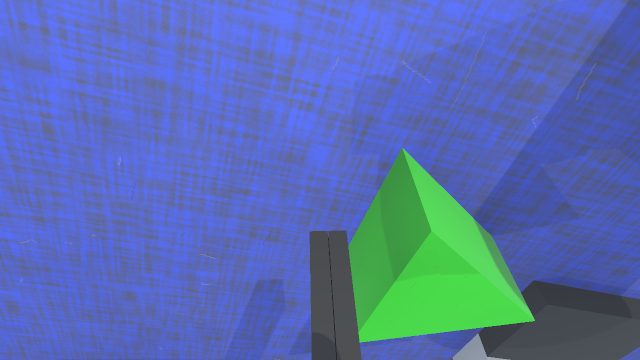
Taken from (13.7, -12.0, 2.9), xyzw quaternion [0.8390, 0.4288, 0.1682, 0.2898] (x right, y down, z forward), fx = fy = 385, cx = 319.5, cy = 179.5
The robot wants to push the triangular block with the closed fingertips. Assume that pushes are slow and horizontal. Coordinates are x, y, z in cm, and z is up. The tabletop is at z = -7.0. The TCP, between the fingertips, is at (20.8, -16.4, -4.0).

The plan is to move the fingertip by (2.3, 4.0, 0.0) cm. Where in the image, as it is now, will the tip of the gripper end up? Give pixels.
(495, 241)

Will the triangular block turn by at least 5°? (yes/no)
yes

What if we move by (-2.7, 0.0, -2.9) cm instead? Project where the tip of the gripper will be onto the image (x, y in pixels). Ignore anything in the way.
(270, 131)

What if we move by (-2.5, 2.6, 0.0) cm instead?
(360, 149)
